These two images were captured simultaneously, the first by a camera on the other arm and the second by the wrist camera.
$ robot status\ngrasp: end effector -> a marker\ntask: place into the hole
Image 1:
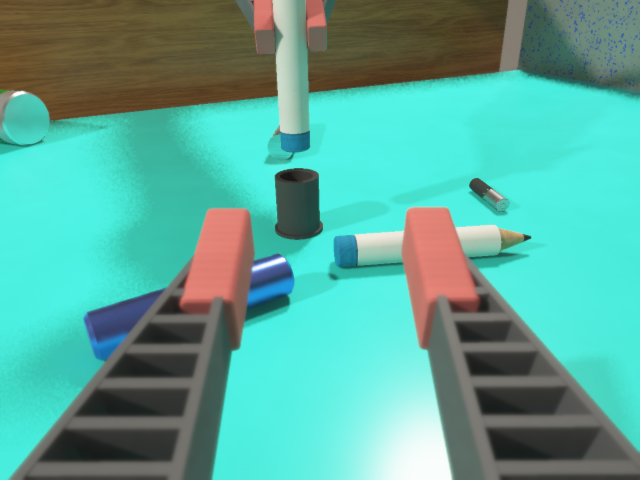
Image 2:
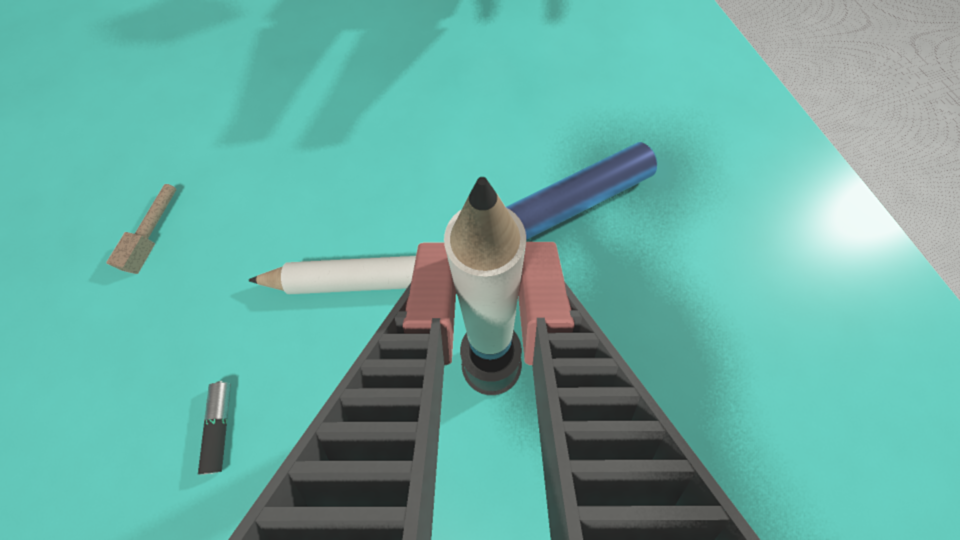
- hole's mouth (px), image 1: [296, 175]
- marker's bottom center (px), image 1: [295, 148]
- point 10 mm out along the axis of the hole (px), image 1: [296, 160]
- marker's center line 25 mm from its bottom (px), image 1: [294, 108]
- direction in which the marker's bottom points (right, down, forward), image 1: [0.02, 0.89, 0.45]
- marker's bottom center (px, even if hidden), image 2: [490, 338]
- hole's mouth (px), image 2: [490, 350]
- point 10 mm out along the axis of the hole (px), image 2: [490, 345]
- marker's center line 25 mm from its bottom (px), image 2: [489, 322]
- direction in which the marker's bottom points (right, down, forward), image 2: [0.03, 0.38, 0.93]
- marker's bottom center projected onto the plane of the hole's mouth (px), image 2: [490, 347]
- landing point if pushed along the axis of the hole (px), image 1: [296, 176]
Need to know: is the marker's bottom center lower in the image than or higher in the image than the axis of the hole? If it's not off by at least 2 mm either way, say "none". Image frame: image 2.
none
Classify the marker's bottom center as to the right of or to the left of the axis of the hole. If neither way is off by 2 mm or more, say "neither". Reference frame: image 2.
neither
